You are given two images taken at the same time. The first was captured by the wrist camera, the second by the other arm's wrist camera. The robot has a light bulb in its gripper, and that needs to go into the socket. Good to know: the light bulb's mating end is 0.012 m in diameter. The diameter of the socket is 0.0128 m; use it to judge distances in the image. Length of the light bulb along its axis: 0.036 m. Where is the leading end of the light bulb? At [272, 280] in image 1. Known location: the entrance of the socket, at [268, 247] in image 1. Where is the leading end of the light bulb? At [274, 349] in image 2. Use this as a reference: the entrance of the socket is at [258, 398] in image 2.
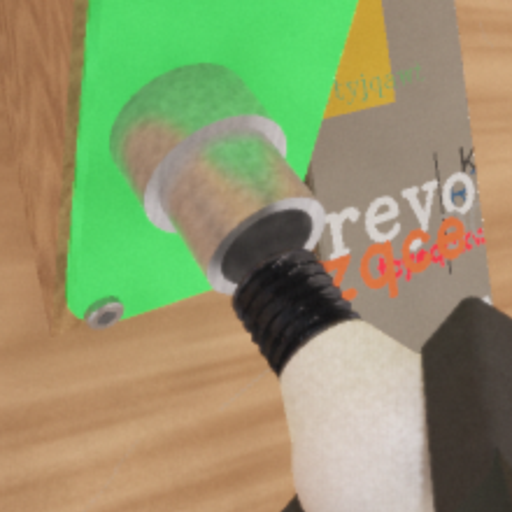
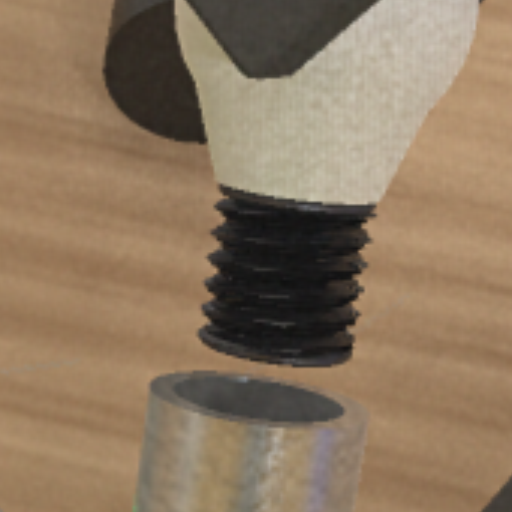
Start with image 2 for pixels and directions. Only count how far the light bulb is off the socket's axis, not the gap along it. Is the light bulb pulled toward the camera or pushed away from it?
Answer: pushed
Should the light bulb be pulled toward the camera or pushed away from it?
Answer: pulled
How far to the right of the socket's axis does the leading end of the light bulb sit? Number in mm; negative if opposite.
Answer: +1
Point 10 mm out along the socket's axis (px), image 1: [311, 308]
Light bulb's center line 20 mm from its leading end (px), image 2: [314, 78]
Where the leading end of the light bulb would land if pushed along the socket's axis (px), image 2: [267, 393]
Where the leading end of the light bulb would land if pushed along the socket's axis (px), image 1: [259, 260]
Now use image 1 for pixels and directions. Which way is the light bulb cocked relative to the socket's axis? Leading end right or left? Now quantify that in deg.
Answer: 0.0°
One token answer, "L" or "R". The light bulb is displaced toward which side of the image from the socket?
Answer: L
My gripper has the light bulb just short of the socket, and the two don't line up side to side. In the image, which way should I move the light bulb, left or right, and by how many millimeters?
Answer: Right, 2 mm
